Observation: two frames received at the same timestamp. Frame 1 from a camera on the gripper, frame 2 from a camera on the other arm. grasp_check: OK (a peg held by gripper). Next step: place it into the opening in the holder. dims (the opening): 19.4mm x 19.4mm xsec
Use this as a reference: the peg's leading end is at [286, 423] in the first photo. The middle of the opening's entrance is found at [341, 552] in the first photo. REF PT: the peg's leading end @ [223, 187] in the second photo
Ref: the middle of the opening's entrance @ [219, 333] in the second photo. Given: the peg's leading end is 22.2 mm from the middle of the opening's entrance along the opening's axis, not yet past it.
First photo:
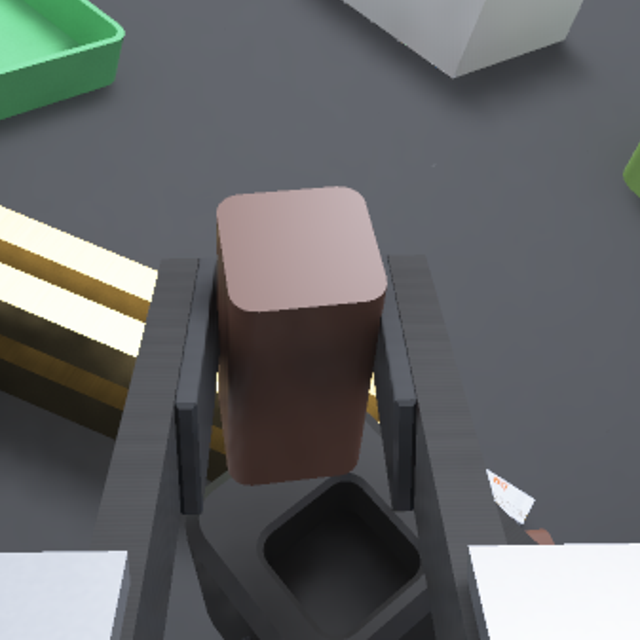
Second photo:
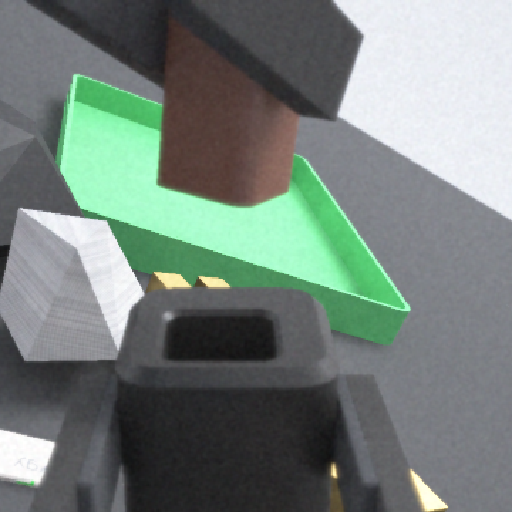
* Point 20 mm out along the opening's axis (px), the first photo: [341, 497]
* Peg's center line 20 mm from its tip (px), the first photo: [292, 340]
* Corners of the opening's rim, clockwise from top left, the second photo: [167, 310], [273, 310], [279, 359], [159, 359]
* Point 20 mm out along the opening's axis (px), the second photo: [219, 222]
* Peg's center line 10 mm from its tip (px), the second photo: [230, 130]
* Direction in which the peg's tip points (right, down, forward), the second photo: [-0.11, 0.90, 0.43]
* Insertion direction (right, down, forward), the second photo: [0.00, 0.90, 0.44]
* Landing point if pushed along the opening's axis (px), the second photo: [223, 303]
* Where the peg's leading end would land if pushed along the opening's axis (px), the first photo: [292, 488]
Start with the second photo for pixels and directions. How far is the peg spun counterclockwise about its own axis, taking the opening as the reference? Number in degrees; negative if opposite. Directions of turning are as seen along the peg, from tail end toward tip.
-29.7
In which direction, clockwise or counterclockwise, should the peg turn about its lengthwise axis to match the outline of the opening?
Counterclockwise
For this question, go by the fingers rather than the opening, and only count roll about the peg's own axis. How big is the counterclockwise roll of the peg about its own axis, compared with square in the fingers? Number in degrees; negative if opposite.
8.3
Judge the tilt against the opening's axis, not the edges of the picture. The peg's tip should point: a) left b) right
b
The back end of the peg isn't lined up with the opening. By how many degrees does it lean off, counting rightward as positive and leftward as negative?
+6.4°
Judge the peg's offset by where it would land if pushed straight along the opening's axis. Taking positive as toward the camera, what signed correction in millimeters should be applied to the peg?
+13 mm
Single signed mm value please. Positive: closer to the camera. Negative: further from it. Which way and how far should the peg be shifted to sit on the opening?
13
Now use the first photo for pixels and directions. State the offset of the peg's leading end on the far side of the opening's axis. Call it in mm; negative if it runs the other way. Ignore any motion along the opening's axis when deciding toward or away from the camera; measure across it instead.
11
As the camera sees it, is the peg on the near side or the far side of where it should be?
the far side
